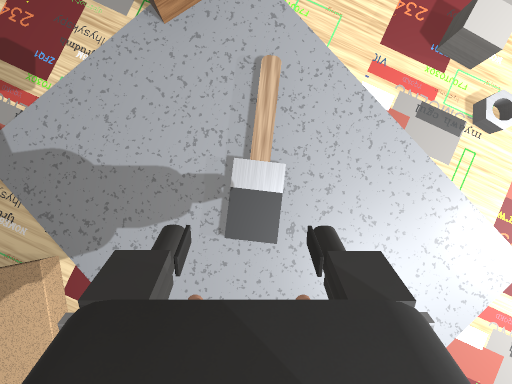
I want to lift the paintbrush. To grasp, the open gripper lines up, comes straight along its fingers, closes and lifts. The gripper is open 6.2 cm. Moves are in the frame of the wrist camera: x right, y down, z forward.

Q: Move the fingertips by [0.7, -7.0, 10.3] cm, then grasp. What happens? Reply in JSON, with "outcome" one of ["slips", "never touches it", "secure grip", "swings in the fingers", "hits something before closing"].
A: {"outcome": "never touches it"}

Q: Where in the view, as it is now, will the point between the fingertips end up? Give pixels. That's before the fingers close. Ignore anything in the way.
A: [260, 137]

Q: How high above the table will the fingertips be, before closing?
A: 1.8 cm
